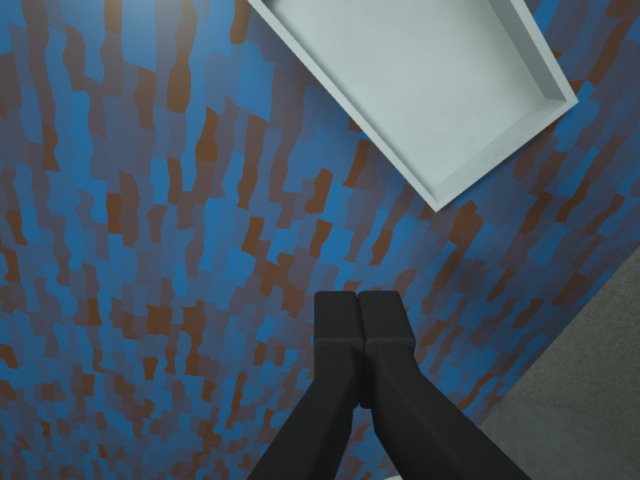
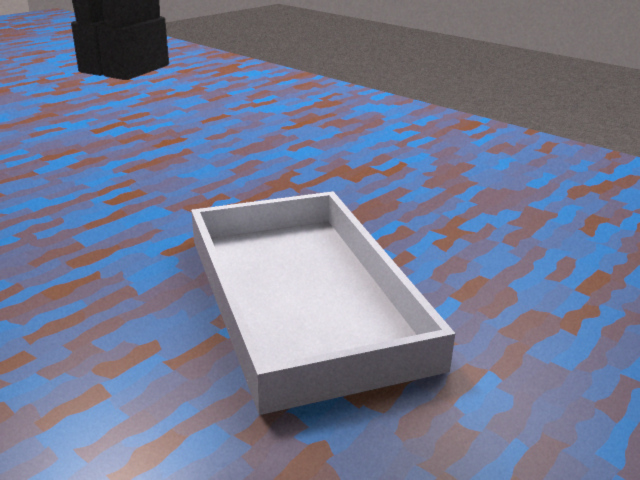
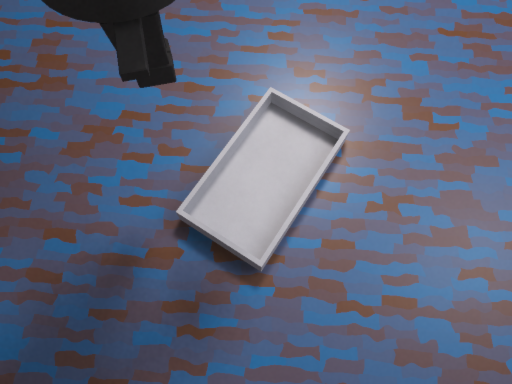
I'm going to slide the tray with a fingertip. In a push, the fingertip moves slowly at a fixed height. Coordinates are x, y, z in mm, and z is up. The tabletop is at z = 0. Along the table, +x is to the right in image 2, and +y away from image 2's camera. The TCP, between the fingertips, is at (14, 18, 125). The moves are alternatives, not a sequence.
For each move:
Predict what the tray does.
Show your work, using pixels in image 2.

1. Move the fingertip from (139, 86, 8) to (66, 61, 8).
Center of mass: (303, 287)
Path: (423, 263) to (282, 287)
Looking along the push, its line passes 1 mm right of the center of mass.
That leaves almost no lever to turn it.
Answer: It slides along with almost no turn.

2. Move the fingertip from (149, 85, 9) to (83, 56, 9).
Center of mass: (303, 287)
Path: (443, 262) to (317, 291)
Looking along the push, its line passes 10 mm left of the center of mass.
Pushing on the left turns it clockwise.
Answer: It slides, and turns clockwise by about 15° (seen from above).

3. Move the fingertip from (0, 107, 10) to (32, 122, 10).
Center of mass: (303, 287)
Path: (165, 236) to (228, 224)
Looking along the push, its line passes 72 mm left of the center of mass.
Pushing on the left turns it clockwise.
Answer: It slides, and turns clockwise by about 15° (seen from above).

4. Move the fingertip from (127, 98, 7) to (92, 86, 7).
Center of mass: (303, 287)
Path: (397, 253) to (334, 263)
Looking along the push, its line passes 16 mm right of the center of mass.
Pushing on the right turns it counterclockwise.
Answer: It slides, and turns counterclockwise by about 15° (seen from above).

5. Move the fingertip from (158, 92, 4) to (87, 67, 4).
Center of mass: (303, 287)
Path: (456, 264) to (324, 287)
The line of the push goes through the center of mass.
That leaves almost no lever to turn it.
Answer: It slides along with almost no turn.
